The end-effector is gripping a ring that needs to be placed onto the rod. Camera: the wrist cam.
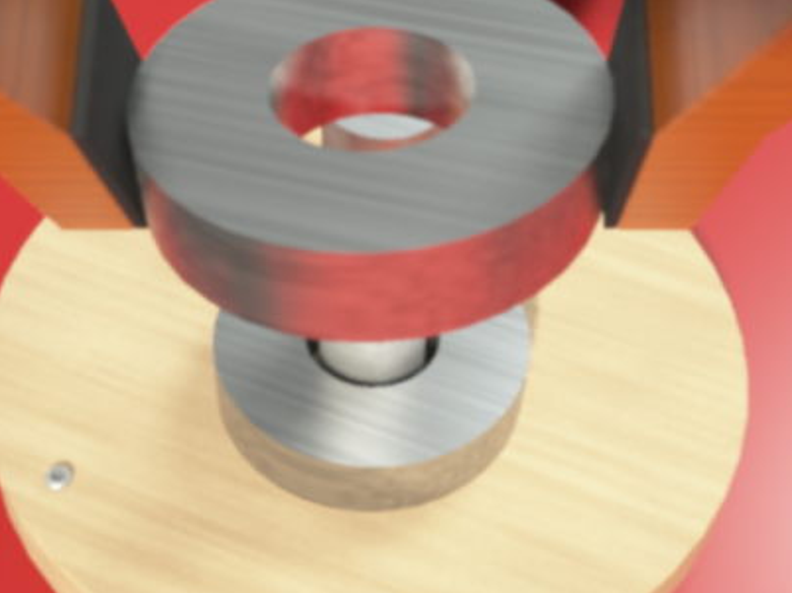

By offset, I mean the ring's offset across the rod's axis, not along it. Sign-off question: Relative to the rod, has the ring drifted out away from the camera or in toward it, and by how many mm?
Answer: In toward the camera, 30.3 mm
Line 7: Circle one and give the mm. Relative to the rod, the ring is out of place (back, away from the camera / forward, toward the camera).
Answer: Forward, toward the camera, 30.3 mm
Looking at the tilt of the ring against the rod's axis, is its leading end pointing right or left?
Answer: right
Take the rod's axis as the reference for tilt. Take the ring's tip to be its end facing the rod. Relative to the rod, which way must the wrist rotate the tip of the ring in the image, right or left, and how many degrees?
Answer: Left, 4 degrees
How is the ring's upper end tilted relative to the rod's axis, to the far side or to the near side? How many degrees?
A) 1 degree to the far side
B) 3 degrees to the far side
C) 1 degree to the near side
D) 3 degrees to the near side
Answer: B
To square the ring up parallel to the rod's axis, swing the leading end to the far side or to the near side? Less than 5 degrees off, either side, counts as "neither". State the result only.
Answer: neither
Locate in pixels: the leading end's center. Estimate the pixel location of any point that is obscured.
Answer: (376, 174)
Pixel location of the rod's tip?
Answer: (384, 96)
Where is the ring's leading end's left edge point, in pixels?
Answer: (148, 177)
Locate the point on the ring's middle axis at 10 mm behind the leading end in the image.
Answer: (372, 103)
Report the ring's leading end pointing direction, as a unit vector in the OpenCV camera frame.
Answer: [0.01, 0.76, 0.65]
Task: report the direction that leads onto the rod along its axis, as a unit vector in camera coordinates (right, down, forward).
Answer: [-0.07, 0.73, 0.68]
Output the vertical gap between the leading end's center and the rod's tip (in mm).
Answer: 14.1 mm
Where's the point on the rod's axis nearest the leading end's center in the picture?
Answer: (388, 12)
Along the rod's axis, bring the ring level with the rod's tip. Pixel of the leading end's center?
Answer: (372, 260)
